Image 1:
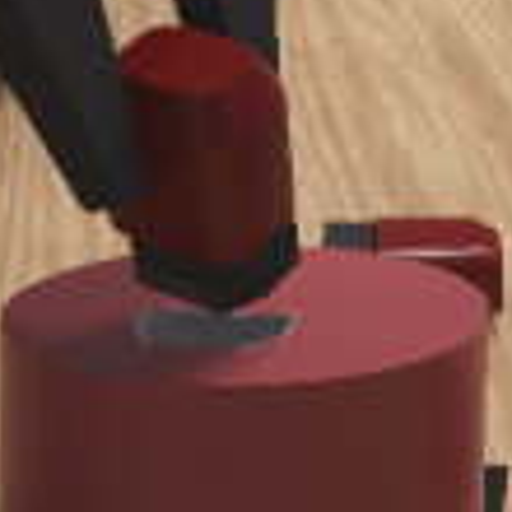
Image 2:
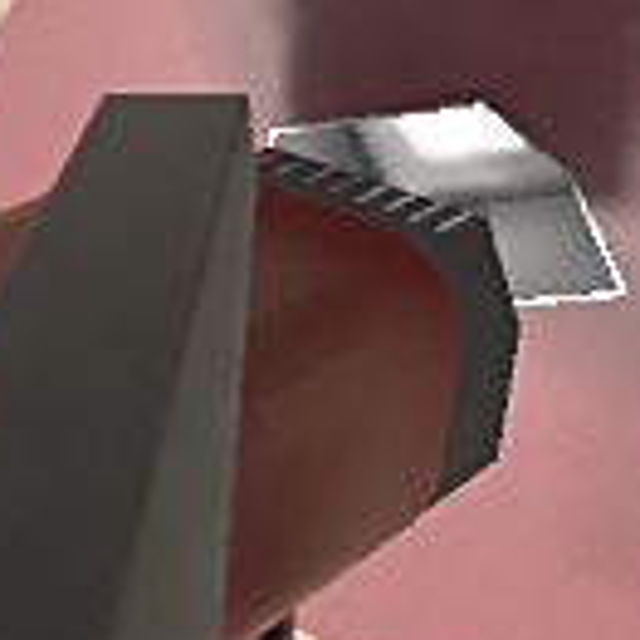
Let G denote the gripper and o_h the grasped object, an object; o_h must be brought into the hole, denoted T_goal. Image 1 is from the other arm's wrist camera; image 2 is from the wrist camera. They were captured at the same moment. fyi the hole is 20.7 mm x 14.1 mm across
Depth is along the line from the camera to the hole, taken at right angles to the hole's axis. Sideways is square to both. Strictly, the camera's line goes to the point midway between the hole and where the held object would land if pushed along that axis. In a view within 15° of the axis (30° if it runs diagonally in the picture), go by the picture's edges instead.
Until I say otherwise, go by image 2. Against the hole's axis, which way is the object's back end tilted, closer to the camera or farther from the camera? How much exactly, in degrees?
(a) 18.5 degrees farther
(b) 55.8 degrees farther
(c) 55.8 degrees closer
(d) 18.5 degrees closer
d
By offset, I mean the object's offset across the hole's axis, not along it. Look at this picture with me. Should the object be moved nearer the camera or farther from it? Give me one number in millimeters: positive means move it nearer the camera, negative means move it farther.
-0.9 mm
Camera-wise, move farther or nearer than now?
Farther
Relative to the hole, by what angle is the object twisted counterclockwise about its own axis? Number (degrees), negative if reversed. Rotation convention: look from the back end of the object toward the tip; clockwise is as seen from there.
-23.3
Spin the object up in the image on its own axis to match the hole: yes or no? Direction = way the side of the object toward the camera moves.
yes
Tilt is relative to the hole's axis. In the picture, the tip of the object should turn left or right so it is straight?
left
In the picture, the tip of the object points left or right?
right
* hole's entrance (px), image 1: (211, 327)
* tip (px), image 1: (210, 270)
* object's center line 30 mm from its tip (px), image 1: (187, 90)
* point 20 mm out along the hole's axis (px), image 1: (213, 185)
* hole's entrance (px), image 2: (424, 214)
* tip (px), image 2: (362, 292)
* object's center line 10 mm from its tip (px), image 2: (268, 342)
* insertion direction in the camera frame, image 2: [0.35, -0.66, 0.67]
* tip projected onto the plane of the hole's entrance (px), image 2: (416, 198)
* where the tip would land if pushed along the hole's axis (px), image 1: (209, 330)
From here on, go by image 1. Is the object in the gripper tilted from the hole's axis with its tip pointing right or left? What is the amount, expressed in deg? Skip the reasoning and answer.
right, 6.1 degrees
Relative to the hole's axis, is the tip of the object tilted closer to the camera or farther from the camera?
farther
